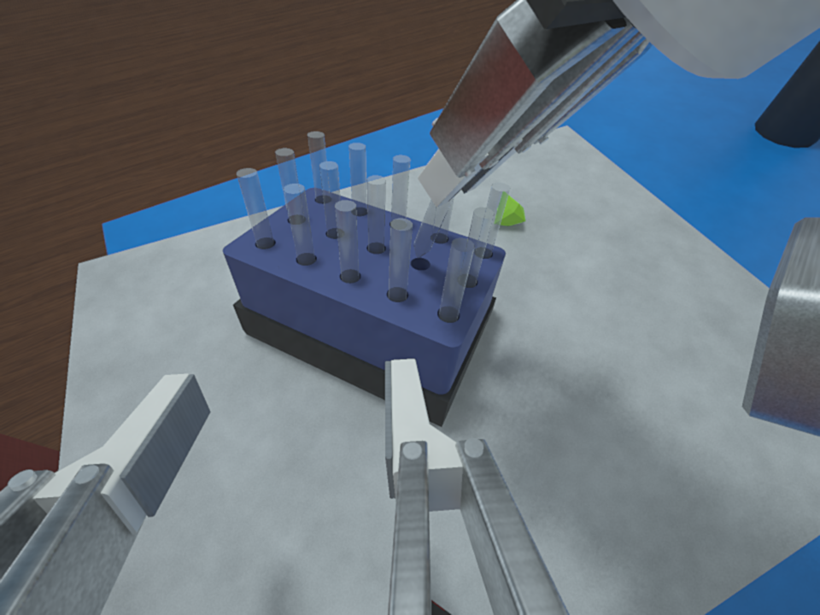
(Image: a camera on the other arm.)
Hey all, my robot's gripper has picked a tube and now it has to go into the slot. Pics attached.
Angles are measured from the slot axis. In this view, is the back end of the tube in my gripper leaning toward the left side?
No
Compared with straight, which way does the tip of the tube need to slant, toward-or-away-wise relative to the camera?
Toward the camera
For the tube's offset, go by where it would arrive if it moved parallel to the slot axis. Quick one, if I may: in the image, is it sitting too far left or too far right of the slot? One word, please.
left
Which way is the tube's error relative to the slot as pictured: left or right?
Left
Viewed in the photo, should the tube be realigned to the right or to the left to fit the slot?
Right
